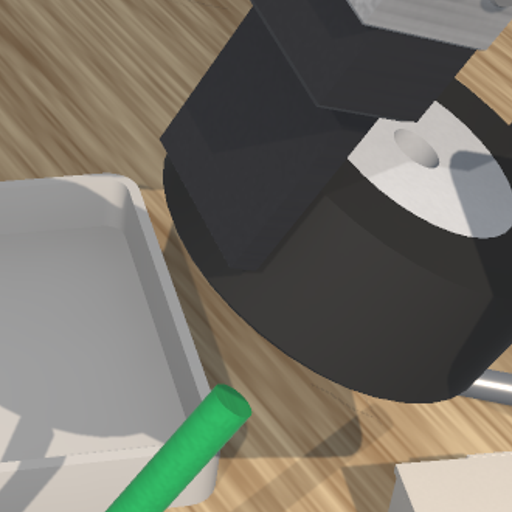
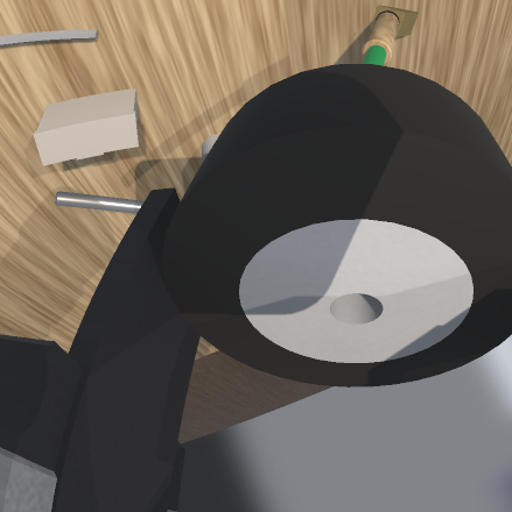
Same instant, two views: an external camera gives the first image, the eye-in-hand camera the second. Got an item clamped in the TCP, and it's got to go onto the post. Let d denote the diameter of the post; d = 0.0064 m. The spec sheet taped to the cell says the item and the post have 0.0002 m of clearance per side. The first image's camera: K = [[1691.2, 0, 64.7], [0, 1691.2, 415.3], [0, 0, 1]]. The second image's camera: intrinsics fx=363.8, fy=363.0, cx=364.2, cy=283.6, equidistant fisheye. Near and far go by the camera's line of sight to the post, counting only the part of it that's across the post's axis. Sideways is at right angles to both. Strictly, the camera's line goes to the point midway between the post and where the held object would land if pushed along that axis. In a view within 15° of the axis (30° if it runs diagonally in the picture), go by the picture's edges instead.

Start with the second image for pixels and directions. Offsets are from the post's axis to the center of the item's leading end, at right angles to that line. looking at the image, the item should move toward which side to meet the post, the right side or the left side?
the left side
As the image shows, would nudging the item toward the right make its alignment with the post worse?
Yes
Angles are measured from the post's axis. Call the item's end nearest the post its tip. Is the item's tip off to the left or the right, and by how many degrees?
The left, 7°
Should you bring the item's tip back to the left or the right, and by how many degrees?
The right, 7°
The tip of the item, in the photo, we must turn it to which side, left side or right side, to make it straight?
right
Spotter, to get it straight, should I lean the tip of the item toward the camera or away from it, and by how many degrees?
Toward the camera, 6°
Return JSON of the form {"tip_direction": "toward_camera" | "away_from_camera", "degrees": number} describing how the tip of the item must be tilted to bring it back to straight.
{"tip_direction": "toward_camera", "degrees": 6}
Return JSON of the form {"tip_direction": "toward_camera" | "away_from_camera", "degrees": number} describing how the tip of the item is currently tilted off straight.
{"tip_direction": "away_from_camera", "degrees": 6}
